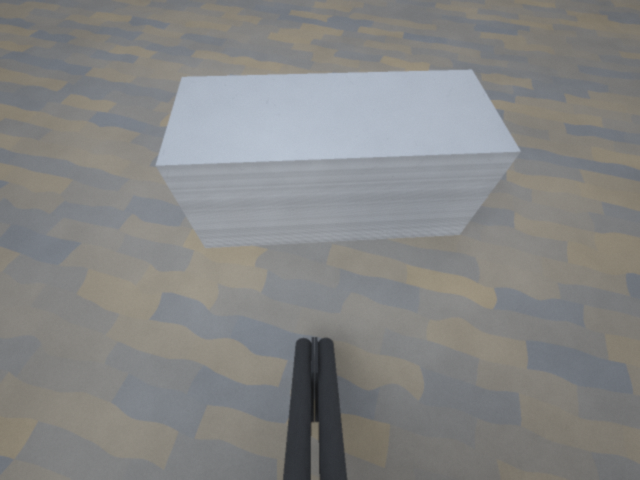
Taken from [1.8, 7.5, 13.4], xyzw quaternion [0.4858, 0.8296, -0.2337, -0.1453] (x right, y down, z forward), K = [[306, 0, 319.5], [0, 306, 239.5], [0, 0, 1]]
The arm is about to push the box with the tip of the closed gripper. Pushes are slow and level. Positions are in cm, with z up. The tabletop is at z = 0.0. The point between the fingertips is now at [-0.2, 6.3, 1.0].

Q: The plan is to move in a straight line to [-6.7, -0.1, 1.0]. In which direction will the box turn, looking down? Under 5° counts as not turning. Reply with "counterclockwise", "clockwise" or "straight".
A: clockwise

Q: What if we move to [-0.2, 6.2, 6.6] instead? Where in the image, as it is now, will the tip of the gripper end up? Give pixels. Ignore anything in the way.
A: [307, 308]
